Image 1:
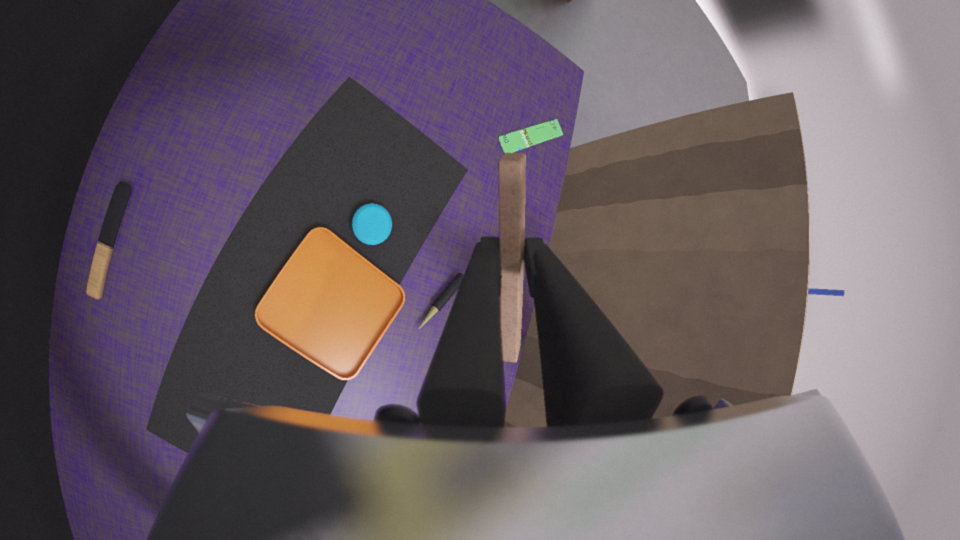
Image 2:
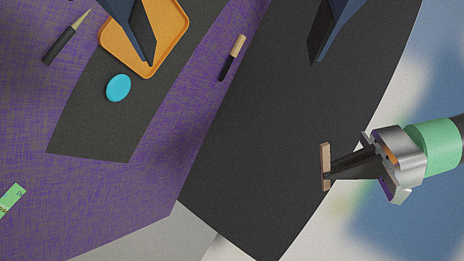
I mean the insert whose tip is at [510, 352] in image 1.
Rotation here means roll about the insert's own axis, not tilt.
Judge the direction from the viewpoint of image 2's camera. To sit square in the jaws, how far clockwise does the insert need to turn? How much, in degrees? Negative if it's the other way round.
12
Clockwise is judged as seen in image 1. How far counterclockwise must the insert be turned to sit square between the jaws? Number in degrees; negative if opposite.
12
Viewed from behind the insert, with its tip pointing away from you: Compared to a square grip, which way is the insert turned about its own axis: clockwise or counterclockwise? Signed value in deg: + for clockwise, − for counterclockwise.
12
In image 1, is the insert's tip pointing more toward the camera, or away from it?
Away
